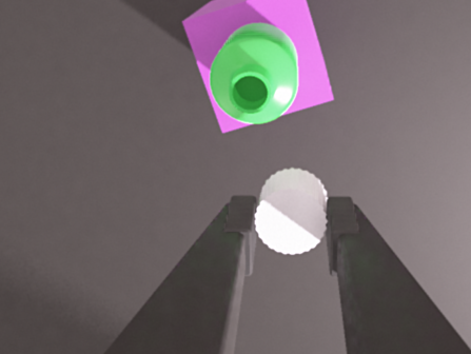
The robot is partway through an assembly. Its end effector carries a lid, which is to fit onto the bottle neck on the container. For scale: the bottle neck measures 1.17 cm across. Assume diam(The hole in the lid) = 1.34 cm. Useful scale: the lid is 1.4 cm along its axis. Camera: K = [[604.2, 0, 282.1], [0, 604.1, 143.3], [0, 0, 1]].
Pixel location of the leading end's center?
(293,199)
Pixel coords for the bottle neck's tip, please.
(250,93)
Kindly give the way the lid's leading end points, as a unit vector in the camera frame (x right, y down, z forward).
[0.07, -0.32, 0.94]
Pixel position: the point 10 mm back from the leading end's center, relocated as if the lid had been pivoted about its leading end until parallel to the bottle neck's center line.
(293,215)
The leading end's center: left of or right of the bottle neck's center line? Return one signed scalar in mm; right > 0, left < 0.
14.6
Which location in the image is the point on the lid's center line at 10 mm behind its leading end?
(291,215)
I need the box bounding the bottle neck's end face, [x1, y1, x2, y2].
[228, 71, 271, 113]
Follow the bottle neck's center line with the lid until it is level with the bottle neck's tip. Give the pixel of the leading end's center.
(293,189)
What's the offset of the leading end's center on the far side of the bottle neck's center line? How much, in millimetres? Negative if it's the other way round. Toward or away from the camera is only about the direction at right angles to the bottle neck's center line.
26.4
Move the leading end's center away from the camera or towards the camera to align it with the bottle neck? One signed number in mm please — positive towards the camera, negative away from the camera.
26.4
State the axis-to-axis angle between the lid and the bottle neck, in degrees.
3
